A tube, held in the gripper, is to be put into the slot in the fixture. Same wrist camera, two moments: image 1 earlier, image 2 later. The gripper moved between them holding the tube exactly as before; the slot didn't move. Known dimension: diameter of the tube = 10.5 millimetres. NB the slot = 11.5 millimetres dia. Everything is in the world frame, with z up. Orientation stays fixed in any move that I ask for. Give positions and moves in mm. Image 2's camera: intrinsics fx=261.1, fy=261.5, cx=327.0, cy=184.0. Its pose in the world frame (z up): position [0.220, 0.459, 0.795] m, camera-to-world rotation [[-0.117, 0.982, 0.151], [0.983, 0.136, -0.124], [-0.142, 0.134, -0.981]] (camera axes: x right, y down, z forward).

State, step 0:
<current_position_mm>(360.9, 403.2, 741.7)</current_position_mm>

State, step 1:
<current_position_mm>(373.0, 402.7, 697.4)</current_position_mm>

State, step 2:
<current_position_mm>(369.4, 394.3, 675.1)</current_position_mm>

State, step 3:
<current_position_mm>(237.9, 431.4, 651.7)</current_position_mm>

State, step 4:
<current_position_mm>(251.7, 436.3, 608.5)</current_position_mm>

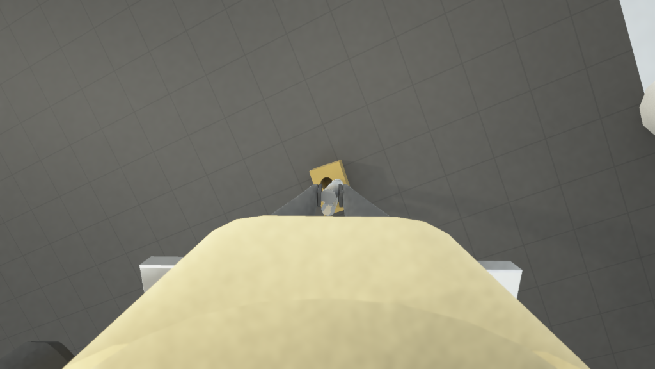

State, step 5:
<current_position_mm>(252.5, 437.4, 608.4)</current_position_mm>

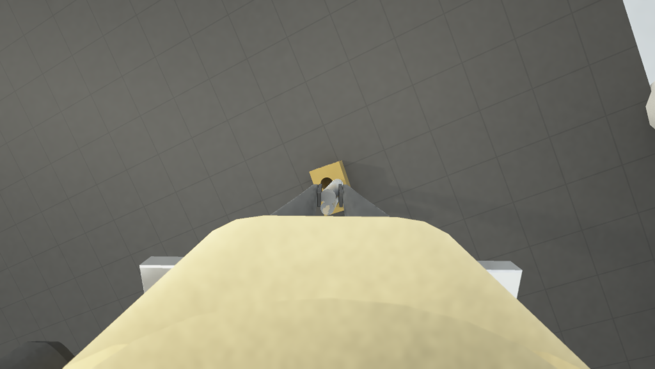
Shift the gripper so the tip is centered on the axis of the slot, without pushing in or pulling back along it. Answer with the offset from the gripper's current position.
(0.6, -9.5, 0.0)
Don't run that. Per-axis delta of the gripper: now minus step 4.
(0.8, 1.1, -0.1)
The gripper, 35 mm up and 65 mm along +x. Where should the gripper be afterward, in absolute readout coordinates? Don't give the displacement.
(317.5, 437.4, 643.4)
